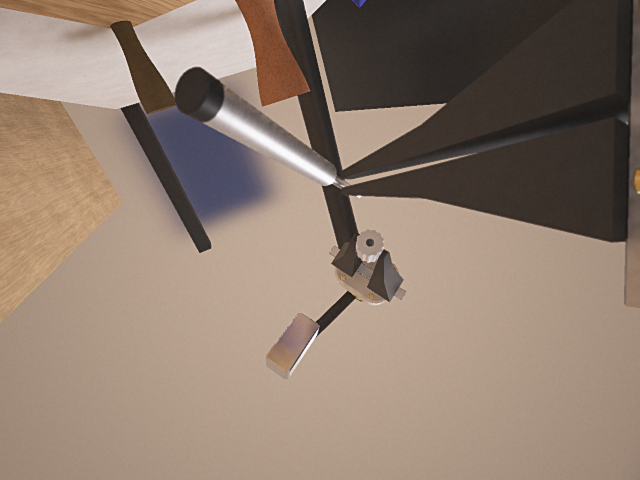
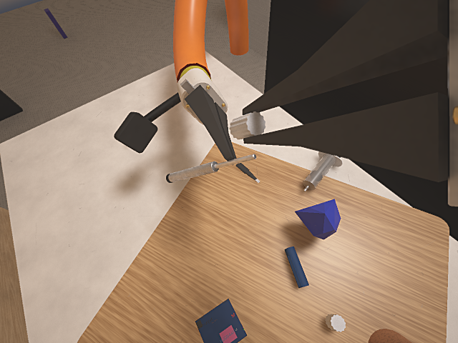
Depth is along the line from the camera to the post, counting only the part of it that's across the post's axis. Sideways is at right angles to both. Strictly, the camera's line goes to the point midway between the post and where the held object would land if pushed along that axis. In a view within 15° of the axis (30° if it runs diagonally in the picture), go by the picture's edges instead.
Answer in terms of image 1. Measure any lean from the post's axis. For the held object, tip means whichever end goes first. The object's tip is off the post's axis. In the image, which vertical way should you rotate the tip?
Down
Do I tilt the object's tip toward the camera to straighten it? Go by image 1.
No.
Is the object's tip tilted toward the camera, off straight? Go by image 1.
Yes.
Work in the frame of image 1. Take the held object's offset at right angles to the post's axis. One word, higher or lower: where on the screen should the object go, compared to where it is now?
higher
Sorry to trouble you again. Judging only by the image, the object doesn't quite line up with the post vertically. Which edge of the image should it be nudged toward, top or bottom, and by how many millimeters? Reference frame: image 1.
Top, 25.4 mm
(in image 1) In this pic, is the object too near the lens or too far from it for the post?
Too near
